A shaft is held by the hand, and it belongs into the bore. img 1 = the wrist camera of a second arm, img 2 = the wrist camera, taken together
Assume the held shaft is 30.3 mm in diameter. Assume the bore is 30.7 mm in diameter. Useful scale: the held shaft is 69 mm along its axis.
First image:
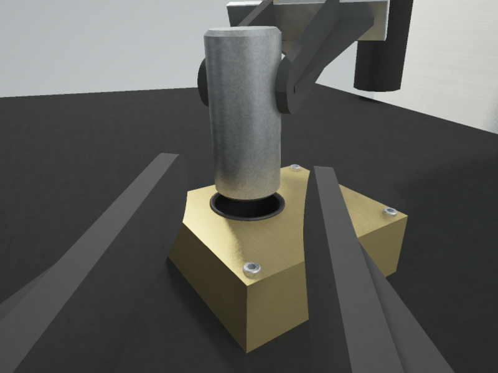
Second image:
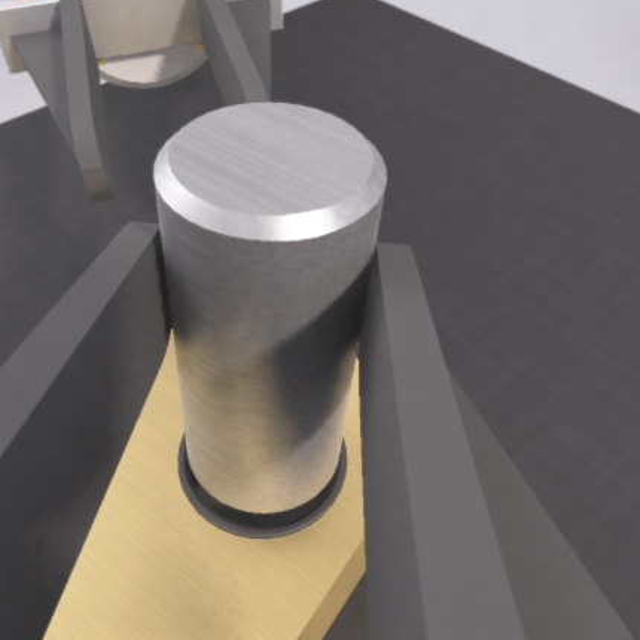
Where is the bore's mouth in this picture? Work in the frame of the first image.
[247, 200]
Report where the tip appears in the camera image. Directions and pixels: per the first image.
[247, 188]
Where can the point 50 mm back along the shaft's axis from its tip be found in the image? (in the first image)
[244, 78]
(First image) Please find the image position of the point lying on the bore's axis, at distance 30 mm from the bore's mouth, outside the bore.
[247, 138]
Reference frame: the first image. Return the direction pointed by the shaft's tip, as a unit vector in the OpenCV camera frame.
[0.03, 0.90, 0.44]
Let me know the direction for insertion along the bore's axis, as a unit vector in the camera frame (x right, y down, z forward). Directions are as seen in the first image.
[-0.01, 0.91, 0.41]
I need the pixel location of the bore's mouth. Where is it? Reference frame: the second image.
[262, 452]
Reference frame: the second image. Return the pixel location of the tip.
[263, 446]
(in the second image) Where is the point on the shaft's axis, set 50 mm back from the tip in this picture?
[268, 261]
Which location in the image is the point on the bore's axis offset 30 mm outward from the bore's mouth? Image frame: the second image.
[259, 366]
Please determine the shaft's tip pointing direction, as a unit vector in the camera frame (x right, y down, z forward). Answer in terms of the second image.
[-0.02, 0.72, 0.69]
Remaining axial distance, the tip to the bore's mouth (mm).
5.6 mm
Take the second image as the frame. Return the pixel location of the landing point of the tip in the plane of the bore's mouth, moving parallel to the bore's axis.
[264, 460]
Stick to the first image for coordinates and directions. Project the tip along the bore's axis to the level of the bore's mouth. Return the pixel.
[247, 198]
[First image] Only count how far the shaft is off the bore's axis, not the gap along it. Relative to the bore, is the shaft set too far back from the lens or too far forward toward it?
Too far back from the lens, 1.8 mm.
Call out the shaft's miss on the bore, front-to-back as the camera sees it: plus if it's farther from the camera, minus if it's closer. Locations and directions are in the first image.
+1.8 mm
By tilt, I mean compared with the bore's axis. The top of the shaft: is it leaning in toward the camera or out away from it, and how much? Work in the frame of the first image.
In toward the camera, 2 degrees
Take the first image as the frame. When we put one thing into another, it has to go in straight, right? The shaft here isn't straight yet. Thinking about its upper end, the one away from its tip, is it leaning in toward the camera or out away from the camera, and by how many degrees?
In toward the camera, 2 degrees.
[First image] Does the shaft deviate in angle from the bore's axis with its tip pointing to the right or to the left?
Right
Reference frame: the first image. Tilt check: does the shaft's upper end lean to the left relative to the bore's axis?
Yes
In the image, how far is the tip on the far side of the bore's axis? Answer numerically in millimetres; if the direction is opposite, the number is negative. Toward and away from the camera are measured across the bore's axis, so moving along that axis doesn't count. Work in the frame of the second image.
-1.8
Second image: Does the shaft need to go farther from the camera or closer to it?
Farther from the camera, by 1.8 mm.
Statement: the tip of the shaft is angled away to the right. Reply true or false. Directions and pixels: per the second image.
false
